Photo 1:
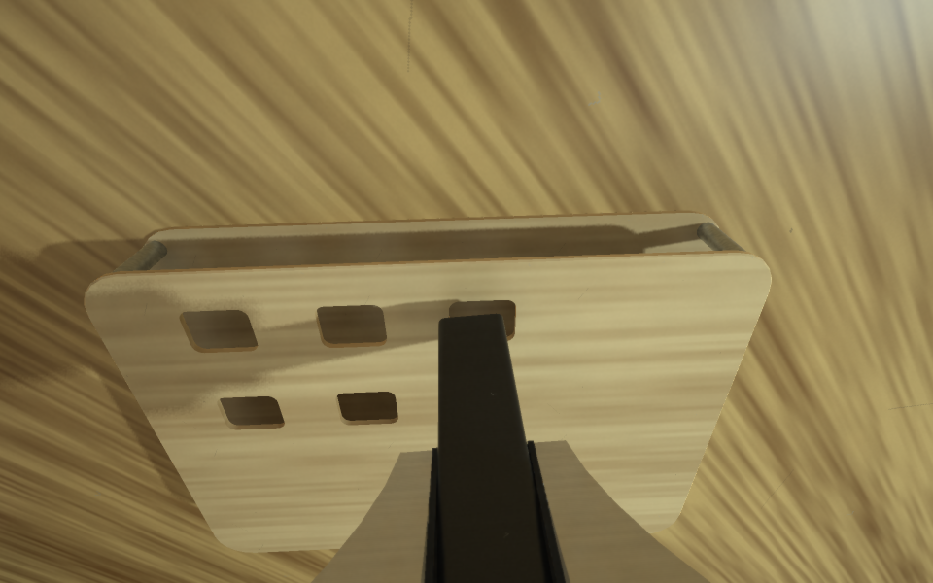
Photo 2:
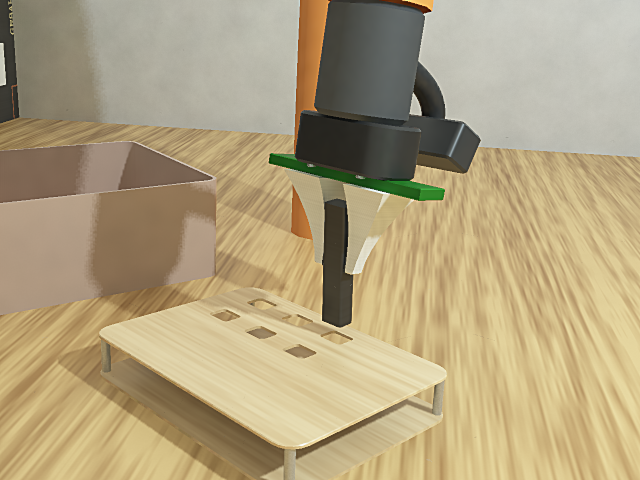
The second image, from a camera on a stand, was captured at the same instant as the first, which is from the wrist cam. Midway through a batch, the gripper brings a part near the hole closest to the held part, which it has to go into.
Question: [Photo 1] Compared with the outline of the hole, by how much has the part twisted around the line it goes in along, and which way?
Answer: Anticlockwise, 3°.
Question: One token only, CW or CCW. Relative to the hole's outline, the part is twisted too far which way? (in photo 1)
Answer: CCW
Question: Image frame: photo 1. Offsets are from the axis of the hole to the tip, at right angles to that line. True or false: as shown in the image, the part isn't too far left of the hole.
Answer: False
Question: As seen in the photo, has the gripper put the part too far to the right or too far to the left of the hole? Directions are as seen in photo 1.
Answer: It has put it too far to the left.
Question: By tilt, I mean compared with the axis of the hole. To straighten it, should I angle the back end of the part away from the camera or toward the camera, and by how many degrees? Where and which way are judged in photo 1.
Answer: Toward the camera, 2 degrees
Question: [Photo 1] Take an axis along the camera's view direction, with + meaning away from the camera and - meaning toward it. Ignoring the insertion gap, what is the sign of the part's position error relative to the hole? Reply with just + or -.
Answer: -
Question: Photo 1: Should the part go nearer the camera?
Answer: No
